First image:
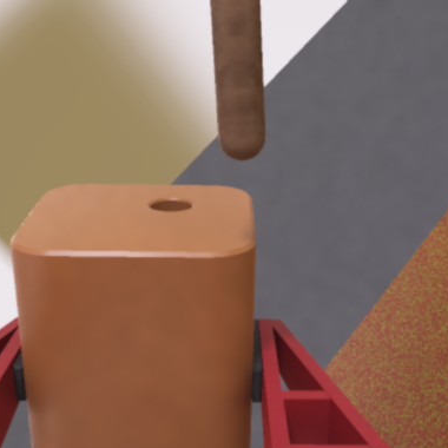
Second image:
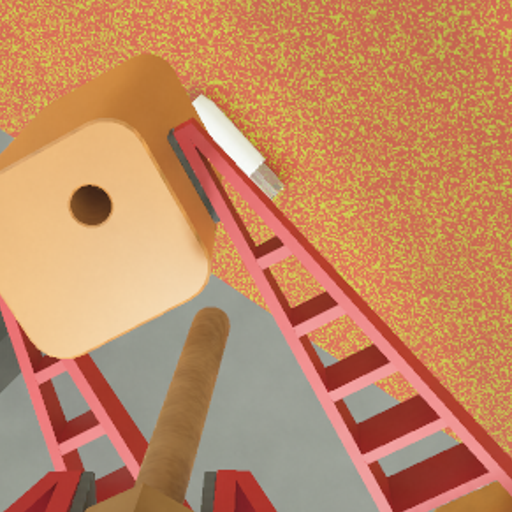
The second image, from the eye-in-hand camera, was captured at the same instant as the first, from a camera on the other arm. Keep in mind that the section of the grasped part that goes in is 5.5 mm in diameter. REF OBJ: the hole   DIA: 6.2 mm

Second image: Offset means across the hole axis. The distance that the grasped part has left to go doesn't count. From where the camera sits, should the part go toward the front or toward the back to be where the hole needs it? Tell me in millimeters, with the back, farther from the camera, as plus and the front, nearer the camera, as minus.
-7.7 mm
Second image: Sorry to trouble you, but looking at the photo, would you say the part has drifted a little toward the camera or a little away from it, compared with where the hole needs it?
away
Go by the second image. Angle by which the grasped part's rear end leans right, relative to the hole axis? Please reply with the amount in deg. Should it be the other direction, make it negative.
-4
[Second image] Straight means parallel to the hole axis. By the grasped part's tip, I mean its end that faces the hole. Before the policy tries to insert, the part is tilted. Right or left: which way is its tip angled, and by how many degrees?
Right, 4 degrees
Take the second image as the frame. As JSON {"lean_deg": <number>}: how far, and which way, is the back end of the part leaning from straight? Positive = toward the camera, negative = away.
{"lean_deg": -2}
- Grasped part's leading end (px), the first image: (243, 159)
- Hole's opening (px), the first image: (171, 204)
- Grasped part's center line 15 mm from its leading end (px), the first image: (236, 24)
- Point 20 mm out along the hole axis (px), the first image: (168, 63)
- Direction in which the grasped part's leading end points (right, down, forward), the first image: [0.05, 0.92, 0.38]
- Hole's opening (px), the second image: (90, 205)
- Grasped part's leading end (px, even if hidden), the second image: (213, 319)
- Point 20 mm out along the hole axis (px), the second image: (71, 243)
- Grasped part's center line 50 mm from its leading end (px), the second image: (163, 480)
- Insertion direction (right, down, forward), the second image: [-0.01, -0.41, 0.91]
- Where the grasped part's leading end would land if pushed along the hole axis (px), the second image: (215, 292)
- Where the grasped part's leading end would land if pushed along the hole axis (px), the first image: (241, 256)
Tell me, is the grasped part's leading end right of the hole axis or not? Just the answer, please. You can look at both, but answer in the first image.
Yes
